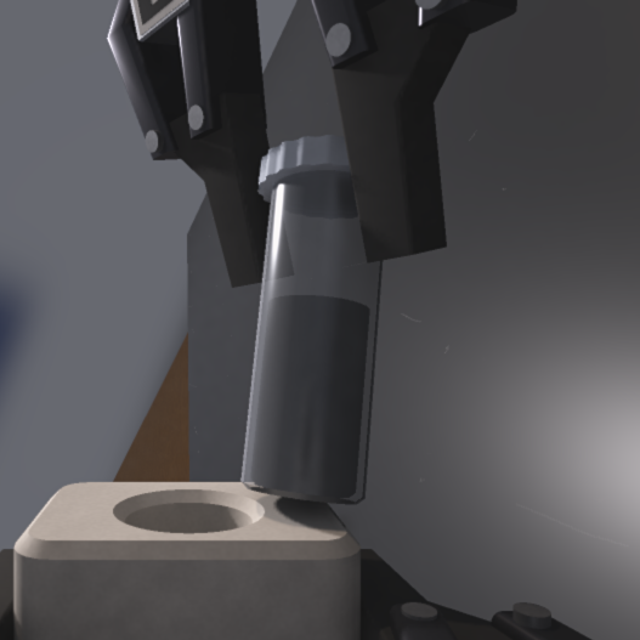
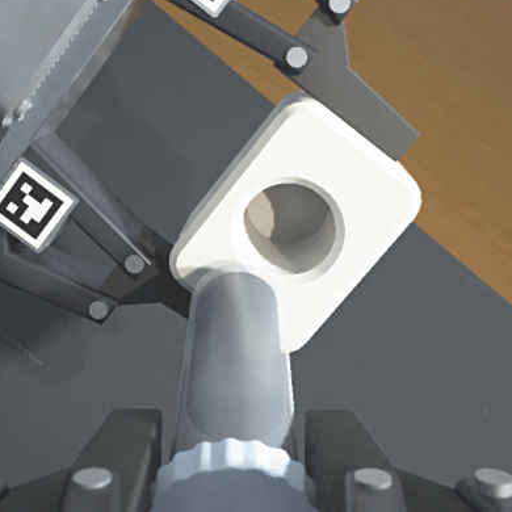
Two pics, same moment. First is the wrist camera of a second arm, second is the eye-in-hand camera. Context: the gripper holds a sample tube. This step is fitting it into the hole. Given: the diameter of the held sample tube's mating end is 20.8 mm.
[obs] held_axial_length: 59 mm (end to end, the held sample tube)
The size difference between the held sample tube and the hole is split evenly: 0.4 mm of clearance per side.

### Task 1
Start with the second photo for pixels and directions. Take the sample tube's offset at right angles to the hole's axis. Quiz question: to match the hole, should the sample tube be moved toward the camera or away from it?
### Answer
Toward it
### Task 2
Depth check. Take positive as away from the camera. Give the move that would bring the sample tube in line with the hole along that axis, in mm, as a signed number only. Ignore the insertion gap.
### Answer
-17
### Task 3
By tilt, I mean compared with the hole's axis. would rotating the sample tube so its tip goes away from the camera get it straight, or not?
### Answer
yes
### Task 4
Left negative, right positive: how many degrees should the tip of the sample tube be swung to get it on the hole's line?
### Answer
4°
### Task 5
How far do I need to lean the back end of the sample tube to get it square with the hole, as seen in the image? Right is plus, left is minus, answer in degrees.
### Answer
-4°
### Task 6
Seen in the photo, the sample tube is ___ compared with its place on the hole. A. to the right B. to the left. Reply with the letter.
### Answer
B
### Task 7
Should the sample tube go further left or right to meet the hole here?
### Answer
right
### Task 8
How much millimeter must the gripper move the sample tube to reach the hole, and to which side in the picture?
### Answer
9 mm to the right
